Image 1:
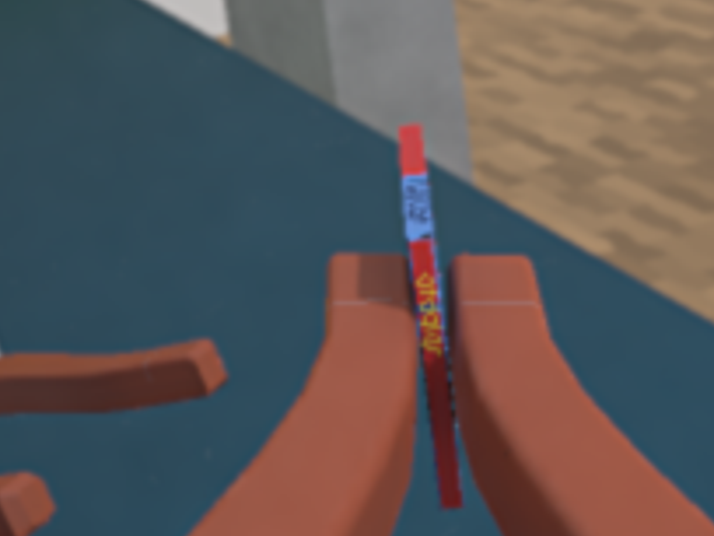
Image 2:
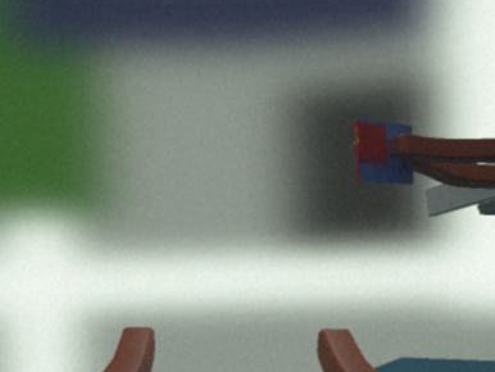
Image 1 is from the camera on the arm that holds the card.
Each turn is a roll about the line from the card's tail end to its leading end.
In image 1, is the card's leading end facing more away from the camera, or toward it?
Away
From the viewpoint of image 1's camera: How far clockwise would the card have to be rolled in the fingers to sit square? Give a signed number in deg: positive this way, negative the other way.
+7.6
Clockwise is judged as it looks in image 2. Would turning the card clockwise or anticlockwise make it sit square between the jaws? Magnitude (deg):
7.6° anticlockwise
